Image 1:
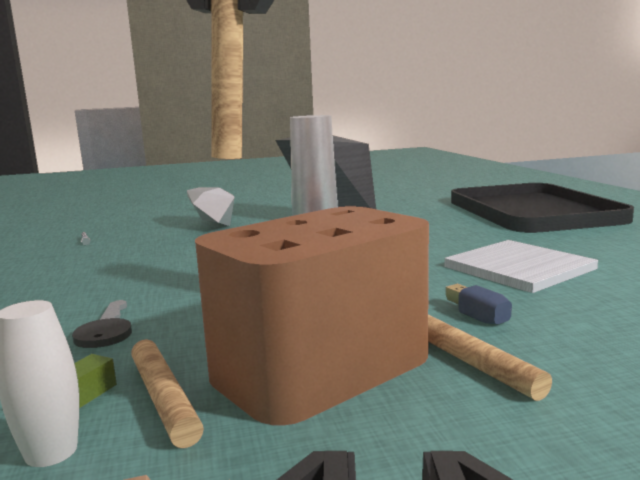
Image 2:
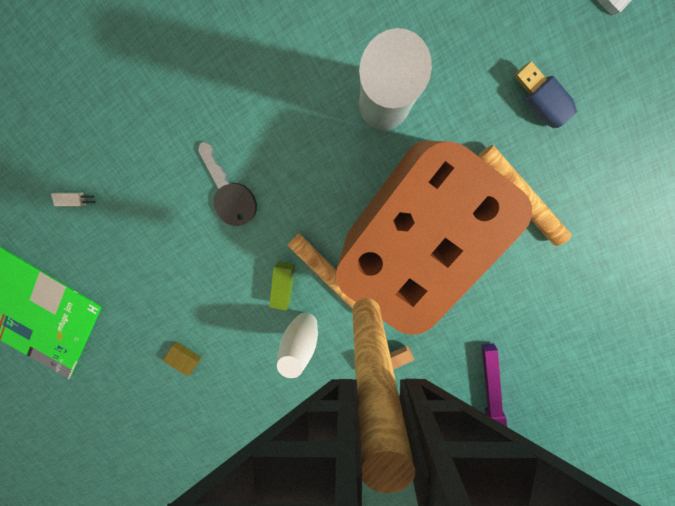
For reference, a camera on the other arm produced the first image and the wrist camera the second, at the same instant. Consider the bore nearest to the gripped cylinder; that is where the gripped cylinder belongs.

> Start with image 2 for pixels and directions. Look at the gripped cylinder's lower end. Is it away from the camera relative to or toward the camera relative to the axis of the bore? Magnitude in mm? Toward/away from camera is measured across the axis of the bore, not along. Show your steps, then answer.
Image 2: tip at [366, 310], bore at [370, 264]
Image 1: tip at [226, 157], bore at [244, 233]
Let g be the gap along the axis, d the offset away from image 2's camera, and s the offset to the right in image 2
s ≈ -0.9 mm
In image 2 it looks 17.8 mm out along the axis: 0.35 g + 0.94 d + 0.01 s = 17.8
In image 1 it looks 27.4 mm out along the axis: 0.97 g - 0.21 d - 0.1 s = 27.4
Solving: g = 29.9 mm, d = 7.8 mm
Answer: 7.8 mm away
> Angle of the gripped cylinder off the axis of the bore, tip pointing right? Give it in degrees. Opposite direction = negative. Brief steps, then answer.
Tip at [366, 310]
50 mm back along its center line: [378, 405]
If it were straight, that would be at [361, 409]
The difference has a component of 17.2 px right
At about 4.16 px/mm, that's 17.2 / 4.16 = 4.1 mm
Its rear end leans asin(4.1 / 50) = 5° that way, so its tip points left
Answer: -5
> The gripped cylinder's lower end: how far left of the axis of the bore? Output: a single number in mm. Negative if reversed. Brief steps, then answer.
Tip at [366, 310], bore at [370, 264]
Gap along the axis ≈ 29.8 mm
Pushed straight in, it lands at [367, 279]
Its miss has a component of 2.0 px left
Scale that way ≈ 2.18 px/mm
Offset = 2.0 / 2.18 = 0.9 mm
Answer: 0.9
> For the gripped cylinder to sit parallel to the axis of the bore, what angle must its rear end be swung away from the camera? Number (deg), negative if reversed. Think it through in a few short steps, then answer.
If it were straight, the gripped cylinder would be seen about 28° from end-on
It's seen about 27° from end-on
Its rear end leans 28 - 27 = 1° toward the camera, so its tip points away from the camera
Answer: 1
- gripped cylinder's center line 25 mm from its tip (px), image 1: [226, 83]
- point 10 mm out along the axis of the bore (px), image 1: [242, 207]
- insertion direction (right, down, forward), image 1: [0.04, 0.97, 0.26]
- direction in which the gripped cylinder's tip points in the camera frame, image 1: [-0.05, 0.97, 0.25]
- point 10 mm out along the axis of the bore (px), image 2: [369, 272]
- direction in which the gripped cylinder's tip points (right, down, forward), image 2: [0.02, -0.30, 0.96]
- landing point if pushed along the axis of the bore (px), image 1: [233, 238]
